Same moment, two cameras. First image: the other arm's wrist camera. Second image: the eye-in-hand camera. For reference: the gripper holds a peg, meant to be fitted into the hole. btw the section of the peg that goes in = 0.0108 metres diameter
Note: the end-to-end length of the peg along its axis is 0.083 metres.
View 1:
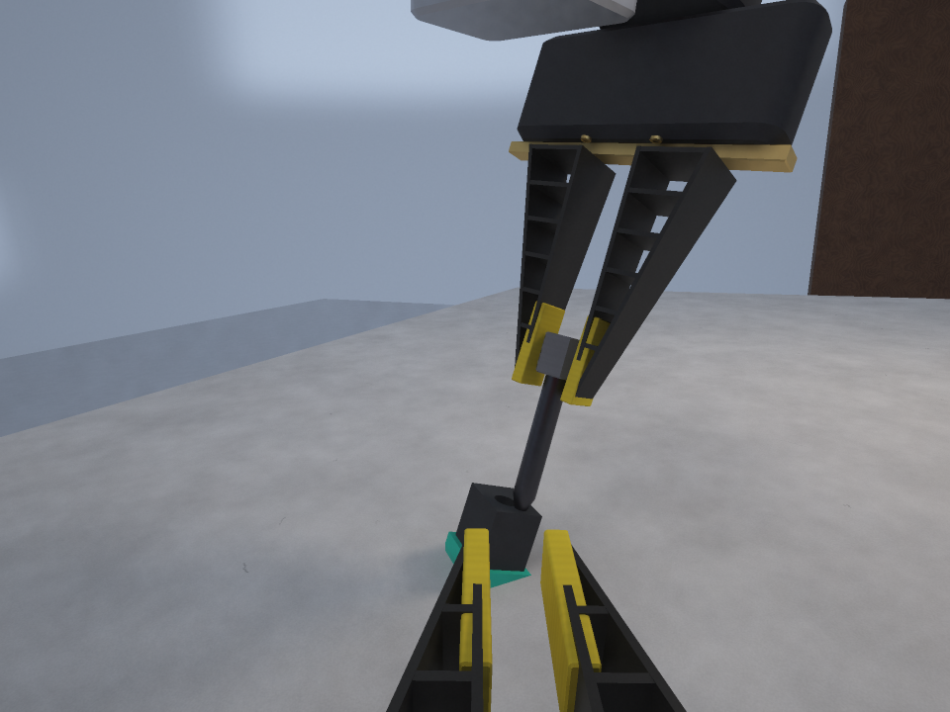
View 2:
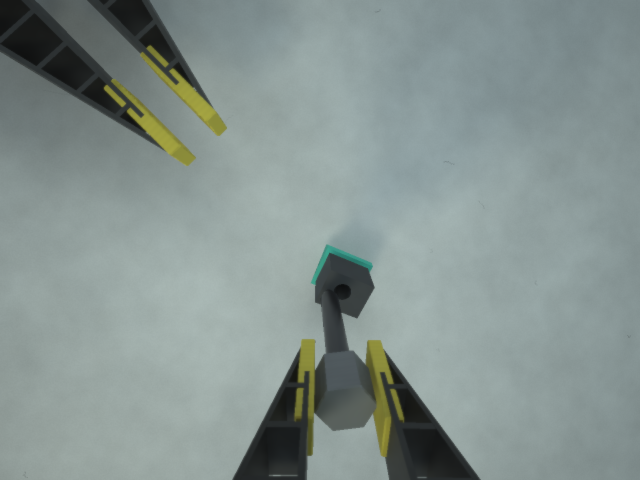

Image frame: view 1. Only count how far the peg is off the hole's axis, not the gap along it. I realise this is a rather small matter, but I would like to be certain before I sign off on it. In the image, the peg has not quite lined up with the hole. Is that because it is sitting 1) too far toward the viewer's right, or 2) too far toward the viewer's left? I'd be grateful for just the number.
1
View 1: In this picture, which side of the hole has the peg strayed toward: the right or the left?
It has strayed toward the right.
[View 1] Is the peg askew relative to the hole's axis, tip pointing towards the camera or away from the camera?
Towards
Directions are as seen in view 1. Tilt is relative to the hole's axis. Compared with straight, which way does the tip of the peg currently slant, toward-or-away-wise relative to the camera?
Toward the camera
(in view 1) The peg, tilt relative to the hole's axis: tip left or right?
Right
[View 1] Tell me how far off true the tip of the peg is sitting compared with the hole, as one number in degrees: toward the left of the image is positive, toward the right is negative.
-2°
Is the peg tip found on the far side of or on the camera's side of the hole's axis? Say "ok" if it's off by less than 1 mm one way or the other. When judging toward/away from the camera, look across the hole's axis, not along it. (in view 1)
Camera's side
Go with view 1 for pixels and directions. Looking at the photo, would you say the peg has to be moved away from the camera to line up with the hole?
Yes
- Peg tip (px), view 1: [520, 508]
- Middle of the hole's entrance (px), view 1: [505, 500]
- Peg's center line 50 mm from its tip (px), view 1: [549, 406]
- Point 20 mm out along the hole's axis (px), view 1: [517, 461]
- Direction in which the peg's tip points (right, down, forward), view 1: [-0.26, 0.96, 0.07]
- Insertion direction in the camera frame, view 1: [-0.29, 0.95, 0.10]
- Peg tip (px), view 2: [328, 293]
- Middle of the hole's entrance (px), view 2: [342, 292]
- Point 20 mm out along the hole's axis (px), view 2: [345, 309]
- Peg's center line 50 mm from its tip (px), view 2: [336, 347]
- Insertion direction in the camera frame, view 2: [0.00, -0.34, 0.94]
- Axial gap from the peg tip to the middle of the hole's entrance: 0.3 mm
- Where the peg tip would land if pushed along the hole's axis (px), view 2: [328, 293]
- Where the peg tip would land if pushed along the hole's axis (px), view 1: [520, 509]
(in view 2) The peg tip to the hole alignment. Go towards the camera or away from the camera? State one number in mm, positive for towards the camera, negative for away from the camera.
+0.1
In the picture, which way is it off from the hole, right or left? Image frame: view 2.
left
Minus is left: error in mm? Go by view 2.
-8.7 mm
